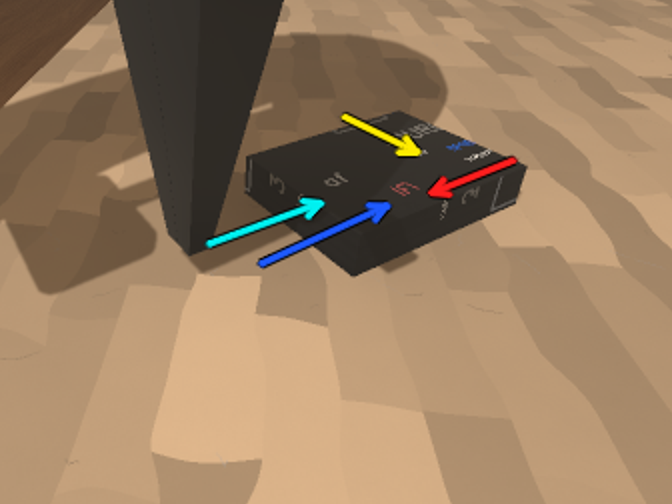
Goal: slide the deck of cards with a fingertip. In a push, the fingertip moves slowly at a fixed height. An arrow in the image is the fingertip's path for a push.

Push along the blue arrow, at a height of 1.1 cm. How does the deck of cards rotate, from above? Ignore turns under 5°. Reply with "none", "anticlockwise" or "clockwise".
anticlockwise
